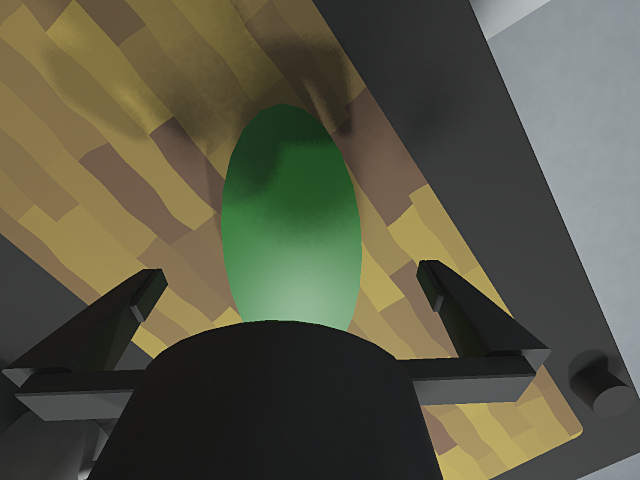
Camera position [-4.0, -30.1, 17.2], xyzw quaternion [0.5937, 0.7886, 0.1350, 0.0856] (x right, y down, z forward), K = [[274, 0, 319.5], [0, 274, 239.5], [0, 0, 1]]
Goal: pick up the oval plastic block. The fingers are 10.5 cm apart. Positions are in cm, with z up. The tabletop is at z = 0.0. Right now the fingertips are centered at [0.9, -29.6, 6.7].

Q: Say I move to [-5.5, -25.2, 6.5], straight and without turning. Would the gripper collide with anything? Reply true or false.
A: false

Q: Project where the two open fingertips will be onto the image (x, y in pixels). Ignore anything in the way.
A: [309, 149] and [588, 142]

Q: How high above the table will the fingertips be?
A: 6.5 cm

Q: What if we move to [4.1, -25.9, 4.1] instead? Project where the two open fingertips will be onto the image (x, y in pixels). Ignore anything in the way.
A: [251, 322] and [439, 315]

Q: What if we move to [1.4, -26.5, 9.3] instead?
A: [220, 343] and [523, 331]
